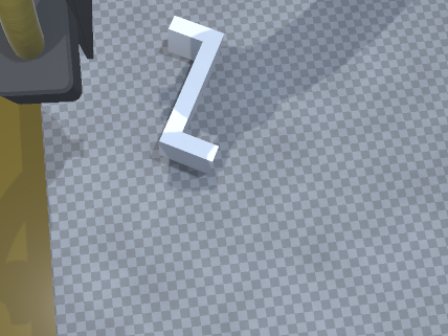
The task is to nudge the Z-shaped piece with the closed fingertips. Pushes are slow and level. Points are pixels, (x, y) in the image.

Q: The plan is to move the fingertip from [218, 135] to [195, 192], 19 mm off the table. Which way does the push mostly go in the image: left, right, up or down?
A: down

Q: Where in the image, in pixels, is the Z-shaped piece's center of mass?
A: [191, 95]

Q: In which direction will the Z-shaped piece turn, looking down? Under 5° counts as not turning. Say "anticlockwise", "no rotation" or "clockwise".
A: clockwise
